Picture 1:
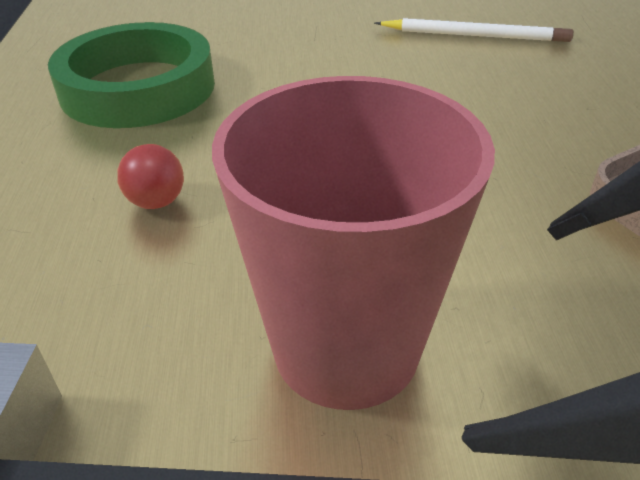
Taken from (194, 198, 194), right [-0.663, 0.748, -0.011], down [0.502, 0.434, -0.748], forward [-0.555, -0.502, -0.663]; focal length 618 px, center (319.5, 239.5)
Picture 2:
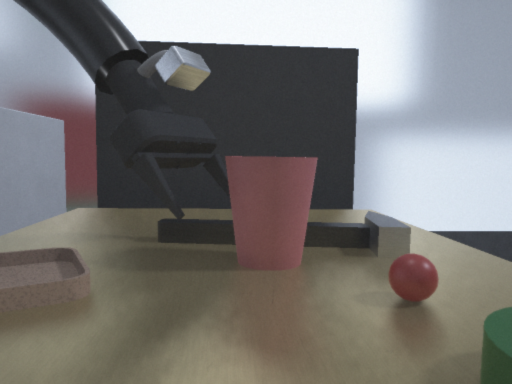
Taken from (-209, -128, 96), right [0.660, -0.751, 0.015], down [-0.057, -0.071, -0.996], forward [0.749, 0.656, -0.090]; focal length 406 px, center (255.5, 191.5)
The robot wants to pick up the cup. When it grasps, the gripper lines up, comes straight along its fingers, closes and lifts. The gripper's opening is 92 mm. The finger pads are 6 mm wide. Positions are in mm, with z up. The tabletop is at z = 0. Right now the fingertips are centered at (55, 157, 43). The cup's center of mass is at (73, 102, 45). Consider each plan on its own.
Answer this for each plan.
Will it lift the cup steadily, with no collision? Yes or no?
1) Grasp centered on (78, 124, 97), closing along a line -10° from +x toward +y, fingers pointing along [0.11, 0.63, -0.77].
No
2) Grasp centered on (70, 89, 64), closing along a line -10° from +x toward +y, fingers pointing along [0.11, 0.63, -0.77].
Yes
